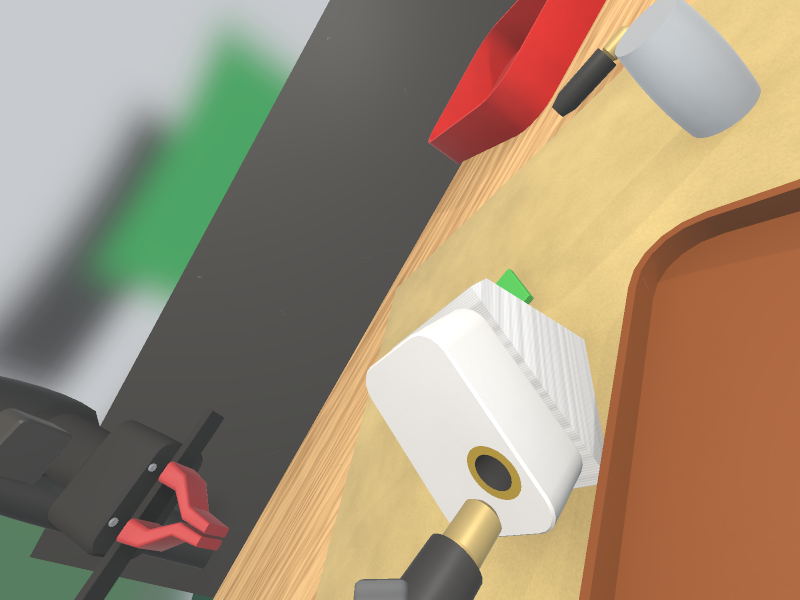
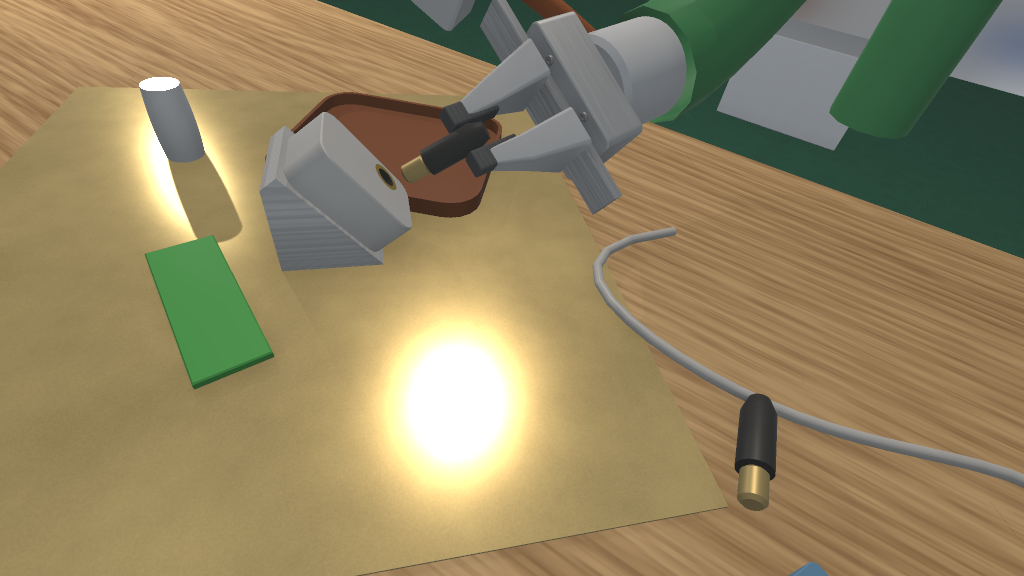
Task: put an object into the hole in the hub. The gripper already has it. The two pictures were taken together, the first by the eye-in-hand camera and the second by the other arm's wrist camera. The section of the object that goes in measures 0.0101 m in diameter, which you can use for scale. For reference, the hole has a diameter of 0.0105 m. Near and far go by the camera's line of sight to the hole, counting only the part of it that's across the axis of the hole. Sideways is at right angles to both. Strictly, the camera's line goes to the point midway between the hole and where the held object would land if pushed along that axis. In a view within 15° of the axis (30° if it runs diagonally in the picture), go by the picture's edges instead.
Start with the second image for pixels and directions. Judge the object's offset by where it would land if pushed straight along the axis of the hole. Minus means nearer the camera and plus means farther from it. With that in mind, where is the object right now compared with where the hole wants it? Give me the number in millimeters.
+1.2 mm
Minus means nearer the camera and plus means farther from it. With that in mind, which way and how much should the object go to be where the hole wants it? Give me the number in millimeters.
-1.2 mm
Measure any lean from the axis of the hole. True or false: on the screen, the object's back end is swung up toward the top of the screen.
False
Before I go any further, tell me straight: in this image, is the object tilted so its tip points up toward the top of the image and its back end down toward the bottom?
Yes
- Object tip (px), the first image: (485,511)
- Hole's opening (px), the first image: (492,472)
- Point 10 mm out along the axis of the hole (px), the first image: (473,498)
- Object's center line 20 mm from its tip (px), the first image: (439,584)
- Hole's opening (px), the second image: (386,177)
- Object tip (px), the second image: (404,175)
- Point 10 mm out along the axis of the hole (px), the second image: (401,166)
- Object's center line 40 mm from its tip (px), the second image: (472,137)
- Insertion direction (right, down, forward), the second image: [-0.83, 0.50, 0.24]
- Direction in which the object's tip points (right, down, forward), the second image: [-0.88, 0.42, 0.23]
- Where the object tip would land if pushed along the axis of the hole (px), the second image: (392,184)
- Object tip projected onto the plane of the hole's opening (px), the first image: (500,490)
